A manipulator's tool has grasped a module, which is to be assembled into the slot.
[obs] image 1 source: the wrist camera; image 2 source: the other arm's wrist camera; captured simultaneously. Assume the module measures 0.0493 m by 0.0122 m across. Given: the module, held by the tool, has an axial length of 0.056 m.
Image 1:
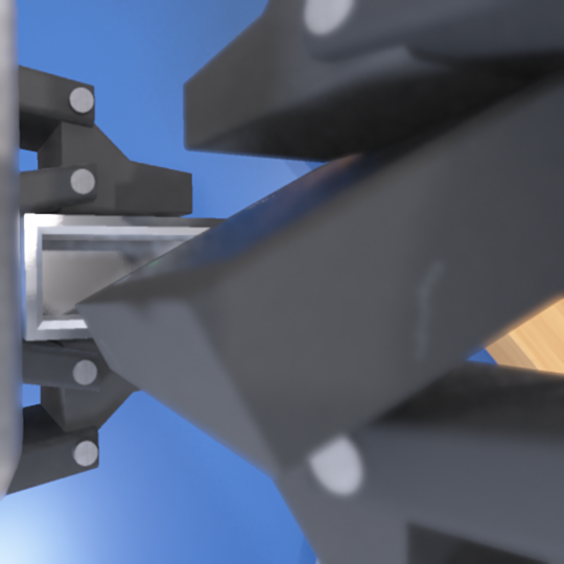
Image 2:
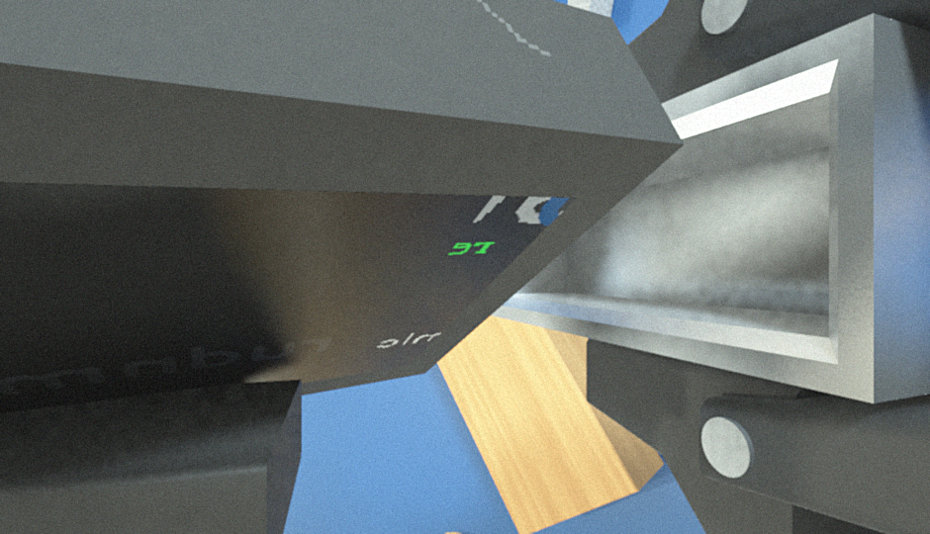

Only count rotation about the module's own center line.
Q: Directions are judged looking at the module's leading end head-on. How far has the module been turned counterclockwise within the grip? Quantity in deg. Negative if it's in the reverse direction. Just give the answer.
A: -28

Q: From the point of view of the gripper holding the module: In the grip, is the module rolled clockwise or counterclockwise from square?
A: counterclockwise

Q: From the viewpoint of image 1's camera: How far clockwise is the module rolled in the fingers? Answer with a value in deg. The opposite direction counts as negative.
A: -28

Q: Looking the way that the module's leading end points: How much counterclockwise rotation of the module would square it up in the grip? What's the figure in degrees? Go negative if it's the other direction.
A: -28
